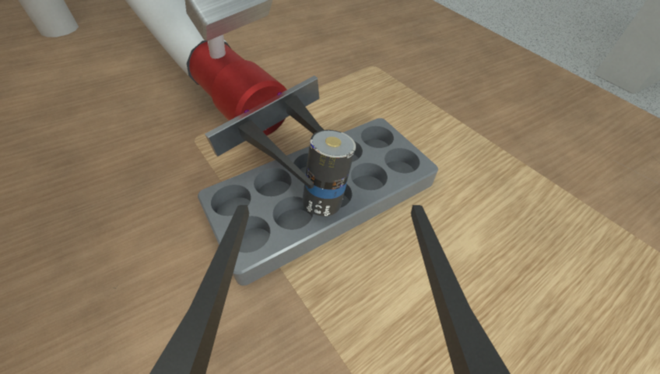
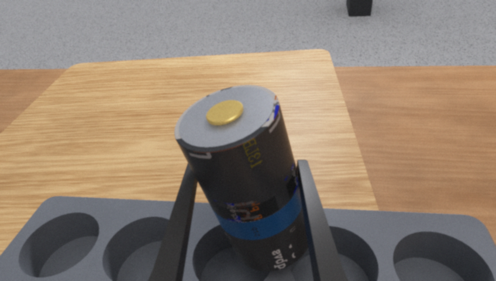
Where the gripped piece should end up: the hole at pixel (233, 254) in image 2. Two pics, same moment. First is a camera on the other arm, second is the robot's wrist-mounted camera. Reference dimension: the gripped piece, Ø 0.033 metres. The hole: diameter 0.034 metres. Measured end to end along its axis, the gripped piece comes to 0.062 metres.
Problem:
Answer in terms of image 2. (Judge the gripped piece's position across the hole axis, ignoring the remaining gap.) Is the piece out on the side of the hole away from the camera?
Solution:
Yes

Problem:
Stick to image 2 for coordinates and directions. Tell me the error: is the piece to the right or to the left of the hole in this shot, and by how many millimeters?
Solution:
To the right, 16.5 millimeters

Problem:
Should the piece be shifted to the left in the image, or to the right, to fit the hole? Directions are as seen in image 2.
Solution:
It should be shifted to the left.

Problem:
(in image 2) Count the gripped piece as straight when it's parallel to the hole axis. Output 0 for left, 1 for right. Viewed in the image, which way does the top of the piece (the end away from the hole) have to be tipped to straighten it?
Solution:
1

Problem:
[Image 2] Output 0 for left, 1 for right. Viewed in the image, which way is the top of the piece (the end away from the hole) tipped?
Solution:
0
